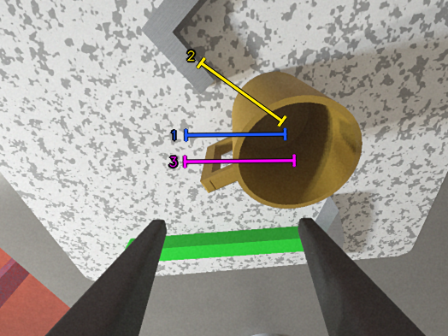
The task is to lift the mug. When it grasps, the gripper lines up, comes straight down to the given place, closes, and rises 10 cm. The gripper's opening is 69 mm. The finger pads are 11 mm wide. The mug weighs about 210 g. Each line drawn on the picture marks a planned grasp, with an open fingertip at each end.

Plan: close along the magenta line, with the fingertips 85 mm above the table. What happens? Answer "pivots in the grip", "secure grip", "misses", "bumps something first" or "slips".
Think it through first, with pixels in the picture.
Open fingertips: [184, 161] and [294, 160]
Way in: clear.
The fingers overlap it by 6 mm from their tips.
Width at the pads: 4 mm
Once gripped, the pads press on it about 5° from head-on.
Weight: about 210 g
Center of mass: [272, 132], 31 mm horizontally from the middle of where it's gripped
The pads can hold that.
Answer: secure grip
